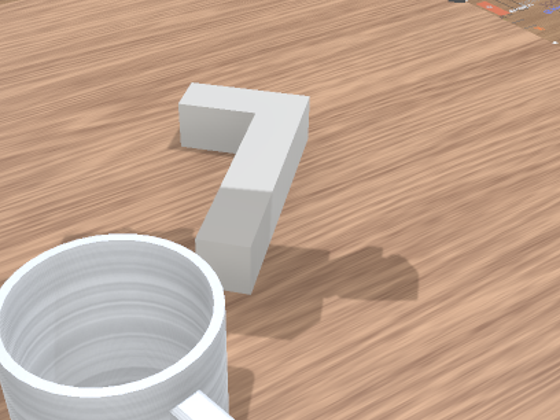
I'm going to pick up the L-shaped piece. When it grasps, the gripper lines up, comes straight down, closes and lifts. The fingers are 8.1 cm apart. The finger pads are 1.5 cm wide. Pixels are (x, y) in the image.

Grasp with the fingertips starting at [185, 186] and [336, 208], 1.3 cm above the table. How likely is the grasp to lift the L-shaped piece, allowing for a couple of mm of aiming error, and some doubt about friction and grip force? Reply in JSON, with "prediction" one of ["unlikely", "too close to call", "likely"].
{"prediction": "likely"}
